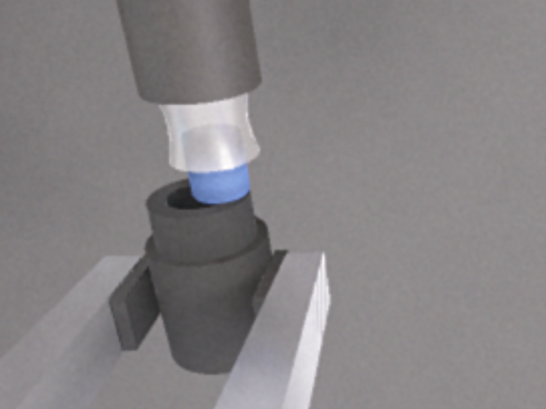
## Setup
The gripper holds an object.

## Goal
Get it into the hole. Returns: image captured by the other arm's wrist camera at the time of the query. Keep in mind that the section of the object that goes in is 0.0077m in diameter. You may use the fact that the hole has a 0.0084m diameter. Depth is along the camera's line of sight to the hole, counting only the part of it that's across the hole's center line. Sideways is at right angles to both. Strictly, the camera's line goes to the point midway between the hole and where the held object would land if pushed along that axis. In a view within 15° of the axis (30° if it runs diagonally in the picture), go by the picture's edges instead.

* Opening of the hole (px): [198, 195]
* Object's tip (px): [222, 191]
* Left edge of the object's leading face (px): [193, 196]
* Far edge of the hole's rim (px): [196, 184]
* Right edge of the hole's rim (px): [230, 190]
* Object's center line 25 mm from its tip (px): [185, 5]
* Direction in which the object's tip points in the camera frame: [0.02, 0.87, 0.49]
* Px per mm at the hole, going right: 7.7
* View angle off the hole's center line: 67°
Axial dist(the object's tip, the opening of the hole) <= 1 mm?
Yes
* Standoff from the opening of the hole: 0.000 m
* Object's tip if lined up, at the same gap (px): [198, 194]
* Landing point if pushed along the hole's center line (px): [222, 192]
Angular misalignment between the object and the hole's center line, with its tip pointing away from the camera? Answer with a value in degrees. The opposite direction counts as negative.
0
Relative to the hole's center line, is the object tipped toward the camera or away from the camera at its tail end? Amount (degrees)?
0°
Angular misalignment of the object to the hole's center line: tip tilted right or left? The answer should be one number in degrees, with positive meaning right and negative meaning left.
0
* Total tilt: 0°
